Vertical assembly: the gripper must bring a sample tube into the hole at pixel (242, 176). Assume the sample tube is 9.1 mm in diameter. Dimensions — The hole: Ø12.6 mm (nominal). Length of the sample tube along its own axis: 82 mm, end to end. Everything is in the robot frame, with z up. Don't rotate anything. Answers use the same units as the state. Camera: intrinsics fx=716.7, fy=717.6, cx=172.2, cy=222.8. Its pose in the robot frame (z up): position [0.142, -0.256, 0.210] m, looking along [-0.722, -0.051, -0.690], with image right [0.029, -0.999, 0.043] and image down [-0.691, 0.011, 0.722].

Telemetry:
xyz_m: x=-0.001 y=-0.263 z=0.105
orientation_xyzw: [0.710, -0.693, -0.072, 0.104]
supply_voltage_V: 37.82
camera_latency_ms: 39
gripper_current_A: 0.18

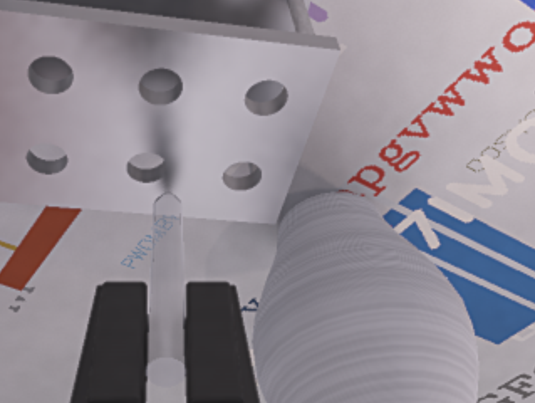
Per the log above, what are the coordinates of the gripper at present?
x=-0.001 y=-0.263 z=0.105
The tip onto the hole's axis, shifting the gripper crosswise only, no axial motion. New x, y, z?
x=0.006 y=-0.286 z=0.105
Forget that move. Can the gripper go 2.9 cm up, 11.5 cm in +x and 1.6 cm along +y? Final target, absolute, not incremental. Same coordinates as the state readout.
x=0.114 y=-0.247 z=0.134
